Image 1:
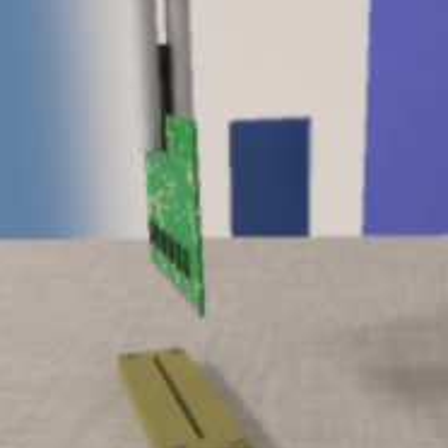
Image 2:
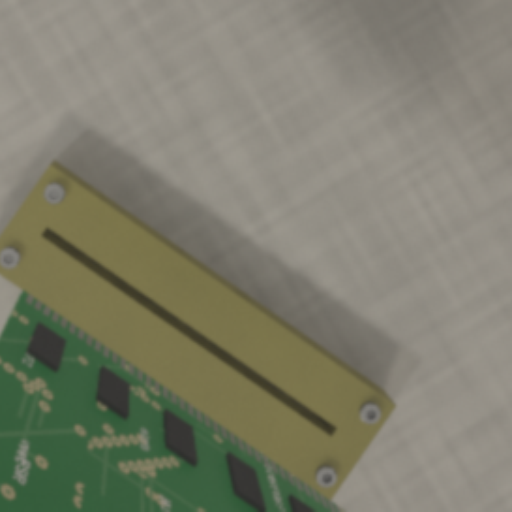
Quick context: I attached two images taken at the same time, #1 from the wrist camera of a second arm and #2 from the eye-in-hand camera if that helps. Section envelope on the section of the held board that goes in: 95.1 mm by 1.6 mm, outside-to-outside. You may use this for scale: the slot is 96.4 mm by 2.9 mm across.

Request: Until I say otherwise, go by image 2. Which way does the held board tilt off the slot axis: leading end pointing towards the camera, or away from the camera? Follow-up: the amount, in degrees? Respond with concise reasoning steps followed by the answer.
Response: Leading end at [218, 427]
20 mm back along its center line: [233, 500]
If it were straight, that would be at [234, 498]
The difference has a component of 1.2 px away from the camera
At about 5.95 px/mm, that's 1.2 / 5.95 = 0.2 mm
Its tail end leans asin(0.2 / 20) = 1° that way, so its leading end points towards the camera
Answer: towards, 1°
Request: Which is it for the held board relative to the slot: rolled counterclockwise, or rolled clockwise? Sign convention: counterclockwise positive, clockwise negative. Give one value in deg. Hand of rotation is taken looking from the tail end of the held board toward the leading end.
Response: 0
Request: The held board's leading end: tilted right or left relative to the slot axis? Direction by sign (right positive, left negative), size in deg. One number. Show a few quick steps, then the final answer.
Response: Leading end at [218, 427]
20 mm back along its center line: [233, 500]
If it were straight, that would be at [234, 498]
The difference has a component of 1.3 px left
At about 6.01 px/mm, that's 1.3 / 6.01 = 0.2 mm
Its tail end leans asin(0.2 / 20) = 1° that way, so its leading end points right
Answer: +1
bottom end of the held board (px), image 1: [174, 285]
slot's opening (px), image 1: [175, 392]
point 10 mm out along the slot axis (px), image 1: [174, 369]
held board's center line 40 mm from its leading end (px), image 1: [168, 181]
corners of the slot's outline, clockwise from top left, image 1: [151, 357], [158, 357], [206, 437], [198, 438]
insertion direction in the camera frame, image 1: [0.06, 0.94, 0.34]
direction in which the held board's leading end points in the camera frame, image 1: [0.08, 0.94, 0.34]
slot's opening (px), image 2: [190, 332]
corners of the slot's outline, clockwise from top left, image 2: [50, 229], [334, 425], [327, 434], [44, 238]
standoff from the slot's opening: 44.5 mm
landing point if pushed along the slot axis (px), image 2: [196, 330]
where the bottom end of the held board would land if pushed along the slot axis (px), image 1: [179, 392]
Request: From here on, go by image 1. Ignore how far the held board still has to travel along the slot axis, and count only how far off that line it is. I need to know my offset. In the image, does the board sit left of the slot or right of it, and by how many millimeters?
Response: Right of it, 1.5 mm
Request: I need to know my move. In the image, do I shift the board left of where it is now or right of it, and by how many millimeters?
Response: Left of it, 1.5 mm
